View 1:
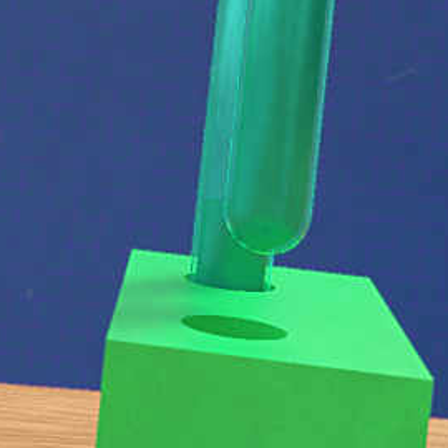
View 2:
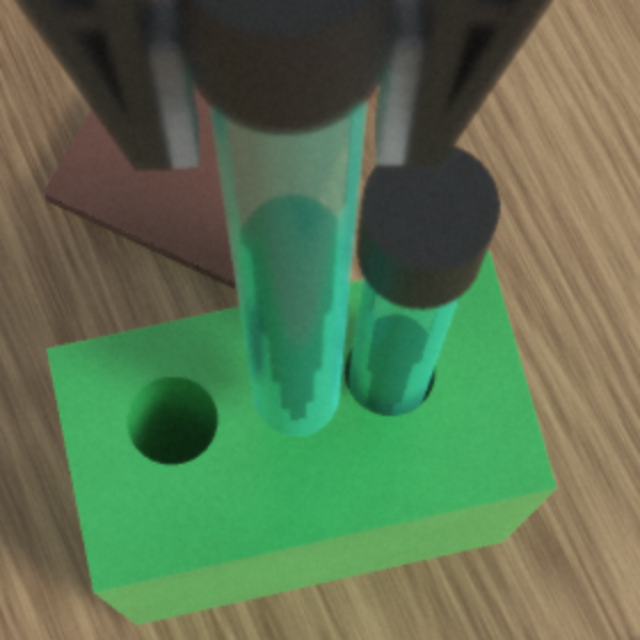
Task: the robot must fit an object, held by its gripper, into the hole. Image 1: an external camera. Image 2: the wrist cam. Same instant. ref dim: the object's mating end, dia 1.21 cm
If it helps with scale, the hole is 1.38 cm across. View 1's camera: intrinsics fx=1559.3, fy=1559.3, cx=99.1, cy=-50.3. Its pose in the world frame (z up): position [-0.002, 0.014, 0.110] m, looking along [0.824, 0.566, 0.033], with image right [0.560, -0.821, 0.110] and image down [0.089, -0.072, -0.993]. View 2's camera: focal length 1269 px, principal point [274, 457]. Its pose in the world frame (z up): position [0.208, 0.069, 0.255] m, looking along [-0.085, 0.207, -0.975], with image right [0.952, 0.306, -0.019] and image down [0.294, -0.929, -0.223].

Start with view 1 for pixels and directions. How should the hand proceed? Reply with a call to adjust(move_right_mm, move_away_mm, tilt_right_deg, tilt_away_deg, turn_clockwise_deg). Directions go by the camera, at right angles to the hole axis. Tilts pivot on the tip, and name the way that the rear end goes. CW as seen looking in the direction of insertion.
adjust(-2.8, -18.4, 0, 0, 0)
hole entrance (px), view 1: [234, 327]
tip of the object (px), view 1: [263, 252]
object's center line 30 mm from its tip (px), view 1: [286, 38]
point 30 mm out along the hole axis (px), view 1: [259, 92]
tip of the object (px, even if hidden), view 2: [296, 404]
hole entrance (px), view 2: [172, 420]
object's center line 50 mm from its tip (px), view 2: [293, 281]
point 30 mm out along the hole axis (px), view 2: [149, 361]
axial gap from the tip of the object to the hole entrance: 7.1 mm
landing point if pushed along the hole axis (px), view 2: [296, 417]
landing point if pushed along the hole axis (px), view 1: [257, 304]
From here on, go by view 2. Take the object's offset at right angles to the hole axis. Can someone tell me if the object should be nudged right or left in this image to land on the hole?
It should be nudged left.
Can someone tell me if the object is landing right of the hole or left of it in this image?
It's landing right of it.
